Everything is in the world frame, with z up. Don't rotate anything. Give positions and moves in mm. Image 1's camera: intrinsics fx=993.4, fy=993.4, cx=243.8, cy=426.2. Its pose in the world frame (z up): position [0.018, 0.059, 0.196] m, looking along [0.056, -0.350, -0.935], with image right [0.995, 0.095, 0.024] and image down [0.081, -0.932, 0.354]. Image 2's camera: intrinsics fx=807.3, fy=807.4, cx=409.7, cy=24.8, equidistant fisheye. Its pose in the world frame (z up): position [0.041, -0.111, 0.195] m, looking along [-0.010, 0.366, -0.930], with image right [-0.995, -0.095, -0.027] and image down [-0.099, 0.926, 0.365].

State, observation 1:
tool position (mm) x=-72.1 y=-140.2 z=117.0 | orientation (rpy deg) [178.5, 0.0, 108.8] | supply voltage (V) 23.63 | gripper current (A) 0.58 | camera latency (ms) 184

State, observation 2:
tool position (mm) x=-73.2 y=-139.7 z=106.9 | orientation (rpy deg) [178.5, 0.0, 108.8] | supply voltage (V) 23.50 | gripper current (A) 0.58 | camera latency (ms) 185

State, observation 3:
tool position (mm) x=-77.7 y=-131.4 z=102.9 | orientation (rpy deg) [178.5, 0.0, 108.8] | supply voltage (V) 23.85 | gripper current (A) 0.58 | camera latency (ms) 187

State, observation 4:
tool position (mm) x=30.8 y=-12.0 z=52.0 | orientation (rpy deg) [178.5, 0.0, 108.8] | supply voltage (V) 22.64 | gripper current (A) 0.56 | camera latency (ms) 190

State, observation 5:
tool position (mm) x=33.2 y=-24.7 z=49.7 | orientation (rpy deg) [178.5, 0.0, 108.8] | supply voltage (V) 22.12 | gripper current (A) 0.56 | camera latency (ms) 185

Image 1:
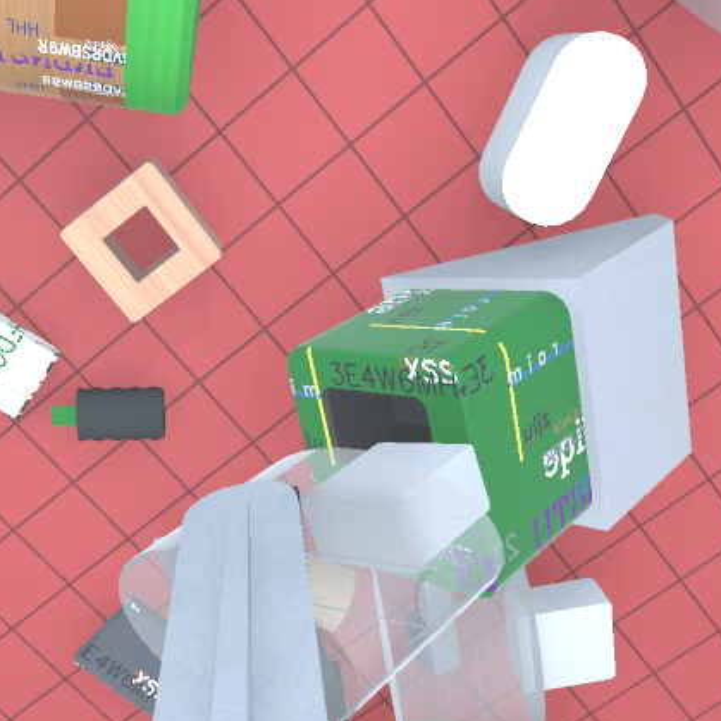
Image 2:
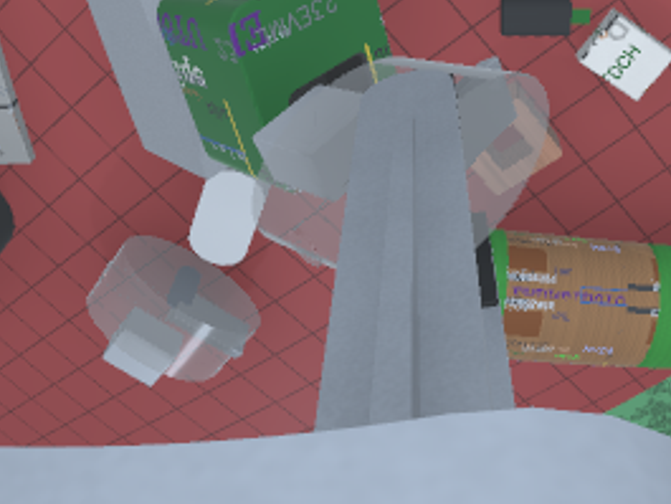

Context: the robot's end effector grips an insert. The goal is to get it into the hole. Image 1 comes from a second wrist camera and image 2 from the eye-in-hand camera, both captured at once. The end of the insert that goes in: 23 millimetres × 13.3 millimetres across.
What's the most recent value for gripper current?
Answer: 0.56 A
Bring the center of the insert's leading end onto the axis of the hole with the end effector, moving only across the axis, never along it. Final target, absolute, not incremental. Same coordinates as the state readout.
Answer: x=20.2 y=-26.0 z=35.6
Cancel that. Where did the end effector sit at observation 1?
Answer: x=-72.1 y=-140.2 z=117.0
